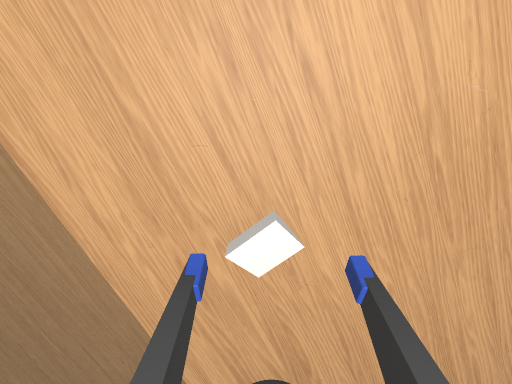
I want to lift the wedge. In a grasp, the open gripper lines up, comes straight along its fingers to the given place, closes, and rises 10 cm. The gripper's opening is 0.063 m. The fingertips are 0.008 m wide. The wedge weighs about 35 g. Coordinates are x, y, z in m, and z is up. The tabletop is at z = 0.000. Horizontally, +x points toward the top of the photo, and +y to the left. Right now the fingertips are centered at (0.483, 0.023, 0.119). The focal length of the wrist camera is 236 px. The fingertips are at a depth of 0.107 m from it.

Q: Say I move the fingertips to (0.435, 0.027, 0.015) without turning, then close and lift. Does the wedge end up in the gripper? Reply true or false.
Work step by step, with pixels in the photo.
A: Open fingertips: (229, 237) and (296, 238)
Their height above the table: 0.015 m
Way in: clear.
The fingers overlap it by 0.008 m from their tips.
They meet a corner or a slope.
That's too steep for friction to hold.
Answer: false
